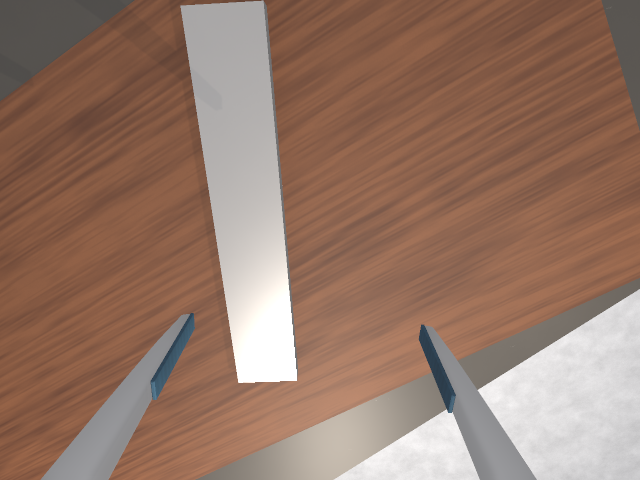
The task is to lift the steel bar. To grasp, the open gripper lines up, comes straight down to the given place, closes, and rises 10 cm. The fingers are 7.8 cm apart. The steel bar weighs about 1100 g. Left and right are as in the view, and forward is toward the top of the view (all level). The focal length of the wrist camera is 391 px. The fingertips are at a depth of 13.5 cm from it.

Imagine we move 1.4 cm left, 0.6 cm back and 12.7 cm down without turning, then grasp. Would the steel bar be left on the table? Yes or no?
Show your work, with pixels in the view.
Open fingertips: (233, 223) and (351, 229)
Their height above the table: 0.8 cm
Way in: a finger hits the steel bar at (231, 229).
Answer: Yes

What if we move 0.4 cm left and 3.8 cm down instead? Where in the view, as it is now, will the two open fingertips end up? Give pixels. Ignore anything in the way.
(210, 273) and (389, 282)

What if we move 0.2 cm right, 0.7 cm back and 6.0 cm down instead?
(237, 267) and (394, 275)

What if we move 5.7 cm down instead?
(230, 256) and (391, 264)

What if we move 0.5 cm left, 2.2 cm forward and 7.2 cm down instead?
(223, 203) and (380, 212)

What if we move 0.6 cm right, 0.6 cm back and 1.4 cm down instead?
(222, 313) and (425, 323)

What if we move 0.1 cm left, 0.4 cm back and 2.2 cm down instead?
(210, 299) and (404, 309)

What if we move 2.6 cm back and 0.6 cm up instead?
(198, 393) and (416, 402)

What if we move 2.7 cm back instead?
(203, 384) and (413, 394)
